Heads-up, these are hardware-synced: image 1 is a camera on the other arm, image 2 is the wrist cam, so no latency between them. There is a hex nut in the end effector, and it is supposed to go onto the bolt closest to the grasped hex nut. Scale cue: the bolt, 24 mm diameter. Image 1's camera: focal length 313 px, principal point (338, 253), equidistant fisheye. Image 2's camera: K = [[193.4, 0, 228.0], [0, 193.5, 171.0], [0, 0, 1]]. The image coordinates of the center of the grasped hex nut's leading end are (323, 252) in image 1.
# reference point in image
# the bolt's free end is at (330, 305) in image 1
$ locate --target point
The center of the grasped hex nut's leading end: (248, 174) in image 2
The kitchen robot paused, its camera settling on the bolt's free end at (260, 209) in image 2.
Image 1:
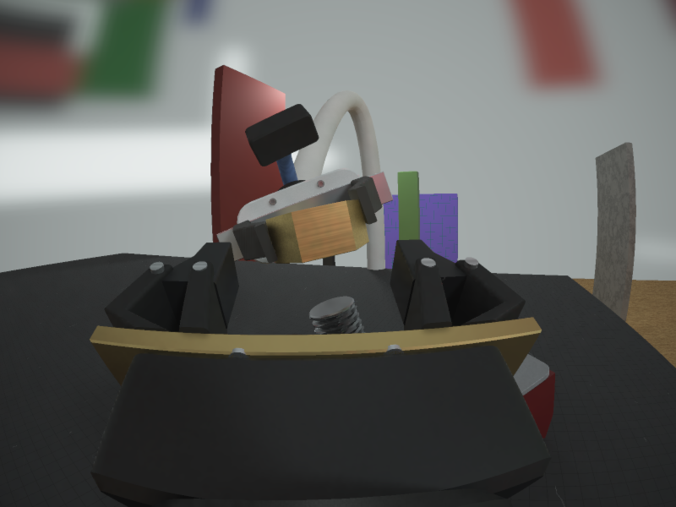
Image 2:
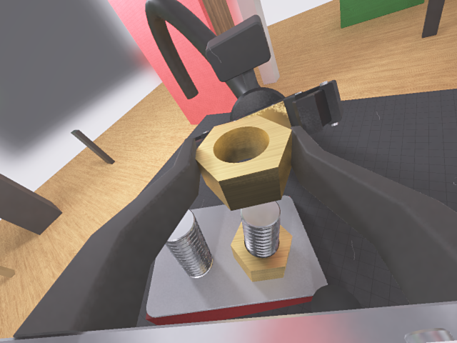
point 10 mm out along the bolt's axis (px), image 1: (324, 287)
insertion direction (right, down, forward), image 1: [0.31, 0.94, 0.17]
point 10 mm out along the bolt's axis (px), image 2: (259, 198)
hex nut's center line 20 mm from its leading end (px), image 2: (240, 143)
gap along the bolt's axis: 26.1 mm
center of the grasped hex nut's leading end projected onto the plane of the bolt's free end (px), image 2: (251, 206)
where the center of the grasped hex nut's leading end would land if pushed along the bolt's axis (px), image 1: (341, 304)

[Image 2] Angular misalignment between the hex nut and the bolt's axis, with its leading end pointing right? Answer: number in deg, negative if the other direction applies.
+6.3

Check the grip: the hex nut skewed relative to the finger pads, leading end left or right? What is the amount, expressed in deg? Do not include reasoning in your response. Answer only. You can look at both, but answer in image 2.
right, 8.6 degrees

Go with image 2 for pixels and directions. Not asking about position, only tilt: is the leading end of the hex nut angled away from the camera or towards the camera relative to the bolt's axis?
away

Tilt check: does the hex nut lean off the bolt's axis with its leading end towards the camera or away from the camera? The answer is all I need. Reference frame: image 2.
away

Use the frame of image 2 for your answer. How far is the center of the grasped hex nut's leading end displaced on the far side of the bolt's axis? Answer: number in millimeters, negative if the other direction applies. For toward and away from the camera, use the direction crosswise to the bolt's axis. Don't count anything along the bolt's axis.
+2.7

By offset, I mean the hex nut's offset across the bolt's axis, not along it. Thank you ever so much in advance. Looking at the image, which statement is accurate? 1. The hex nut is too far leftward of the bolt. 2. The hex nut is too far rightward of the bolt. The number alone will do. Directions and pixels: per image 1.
2

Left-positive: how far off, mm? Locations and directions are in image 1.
-4.8 mm
